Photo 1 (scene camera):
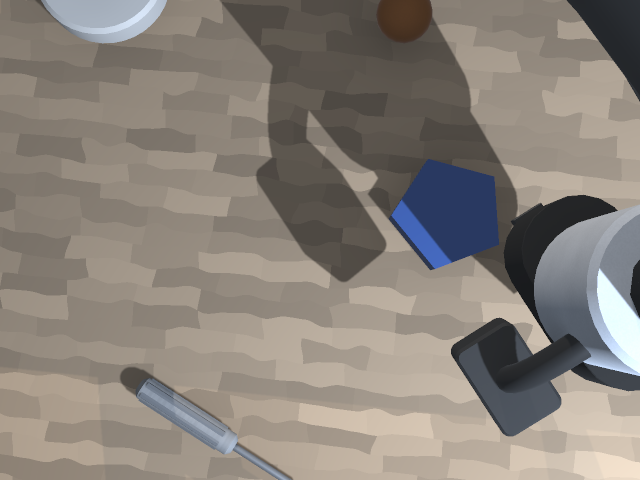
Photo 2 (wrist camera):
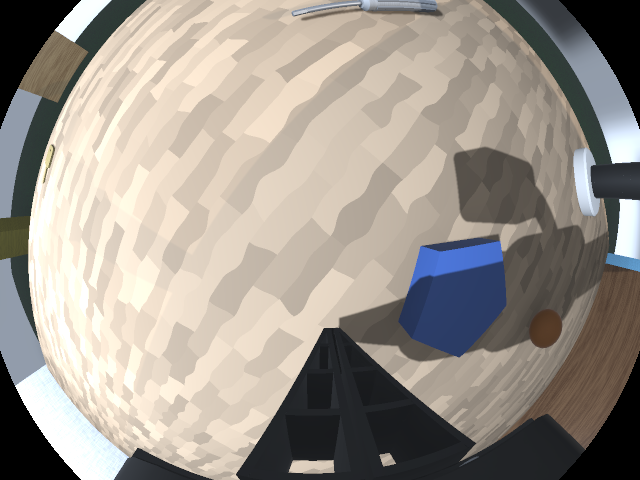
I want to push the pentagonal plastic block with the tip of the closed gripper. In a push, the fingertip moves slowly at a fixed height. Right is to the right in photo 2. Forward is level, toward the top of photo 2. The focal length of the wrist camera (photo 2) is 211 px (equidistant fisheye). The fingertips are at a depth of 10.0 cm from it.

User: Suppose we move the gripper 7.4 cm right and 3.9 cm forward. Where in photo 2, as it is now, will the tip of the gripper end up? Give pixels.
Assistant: (463, 261)

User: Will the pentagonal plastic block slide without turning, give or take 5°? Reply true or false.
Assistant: false

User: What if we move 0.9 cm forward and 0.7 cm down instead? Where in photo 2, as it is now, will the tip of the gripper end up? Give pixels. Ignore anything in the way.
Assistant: (330, 318)

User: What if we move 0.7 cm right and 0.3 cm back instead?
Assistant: (344, 344)

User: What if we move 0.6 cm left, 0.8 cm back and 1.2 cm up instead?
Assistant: (321, 366)

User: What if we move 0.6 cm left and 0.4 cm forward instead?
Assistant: (319, 334)
